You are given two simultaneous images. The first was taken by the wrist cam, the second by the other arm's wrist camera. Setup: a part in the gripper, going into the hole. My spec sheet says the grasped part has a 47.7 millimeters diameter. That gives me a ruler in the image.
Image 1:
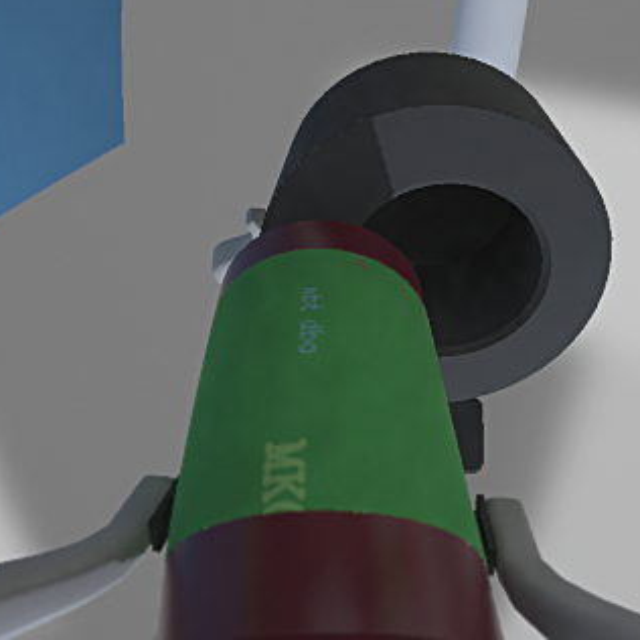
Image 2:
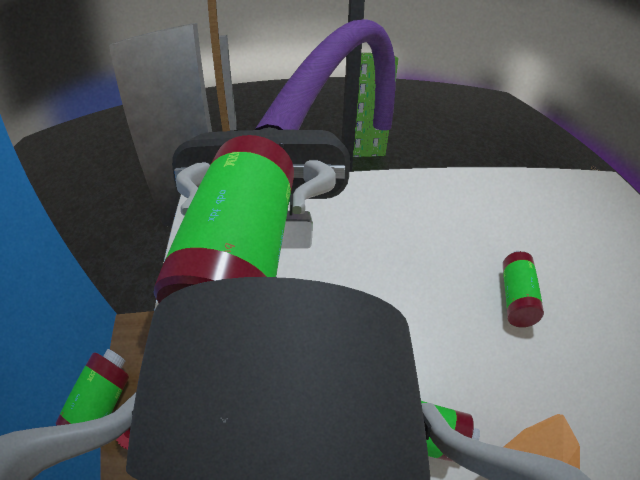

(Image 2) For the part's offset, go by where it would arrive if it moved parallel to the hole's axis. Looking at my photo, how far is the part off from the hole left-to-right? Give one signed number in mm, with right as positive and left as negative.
-30 mm

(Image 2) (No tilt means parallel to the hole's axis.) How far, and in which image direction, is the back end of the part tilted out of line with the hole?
4° to the right
